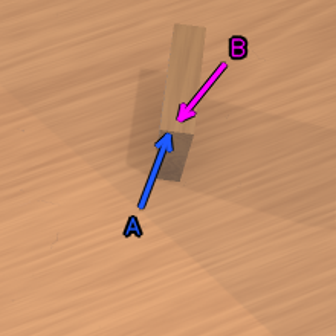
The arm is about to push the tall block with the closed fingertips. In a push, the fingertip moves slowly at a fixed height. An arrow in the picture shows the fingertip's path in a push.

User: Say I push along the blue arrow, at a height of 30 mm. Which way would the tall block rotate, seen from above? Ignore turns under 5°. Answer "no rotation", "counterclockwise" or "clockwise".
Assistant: no rotation
